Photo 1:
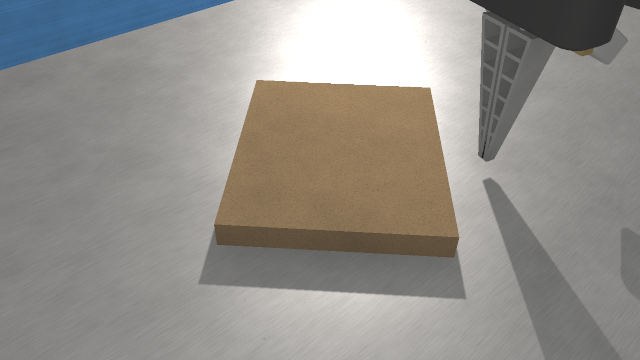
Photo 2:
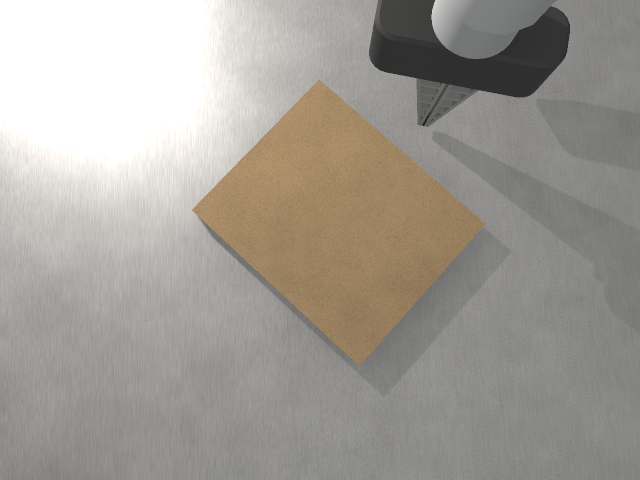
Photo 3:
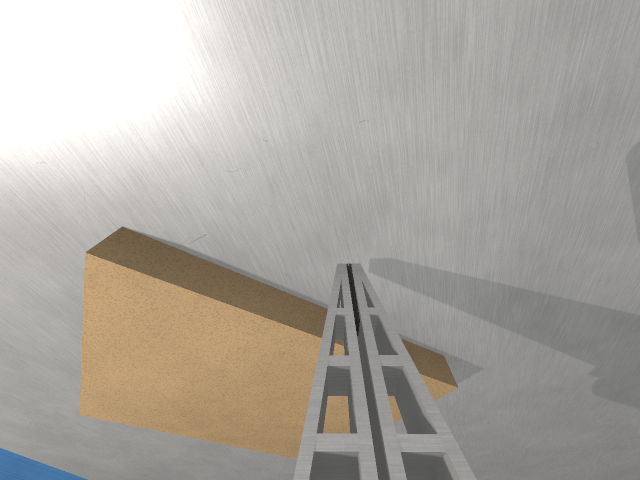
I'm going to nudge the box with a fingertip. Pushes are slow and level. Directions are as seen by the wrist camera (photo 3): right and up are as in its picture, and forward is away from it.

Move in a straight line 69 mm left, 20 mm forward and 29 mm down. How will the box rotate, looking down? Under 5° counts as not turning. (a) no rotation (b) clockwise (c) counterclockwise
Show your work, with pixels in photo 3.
The push goes from (348, 270) to (213, 321).
In photo 3, it goes mostly left.
The center of mass is at (255, 386).
The push's line passes above the center of mass.
Pushing left, above the center of mass, turns it counterclockwise.
Answer: c

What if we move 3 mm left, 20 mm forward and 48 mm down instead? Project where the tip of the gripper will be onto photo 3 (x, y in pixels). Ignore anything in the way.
(338, 356)

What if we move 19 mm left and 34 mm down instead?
(305, 347)

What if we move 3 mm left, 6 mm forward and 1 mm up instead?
(339, 267)

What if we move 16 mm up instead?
(348, 235)
